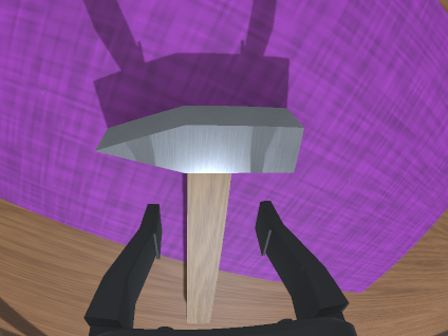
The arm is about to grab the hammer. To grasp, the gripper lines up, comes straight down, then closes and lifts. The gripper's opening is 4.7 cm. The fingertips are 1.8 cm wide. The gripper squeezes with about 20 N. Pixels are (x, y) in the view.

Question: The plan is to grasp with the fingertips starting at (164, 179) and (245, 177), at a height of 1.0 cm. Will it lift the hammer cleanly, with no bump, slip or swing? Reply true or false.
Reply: true
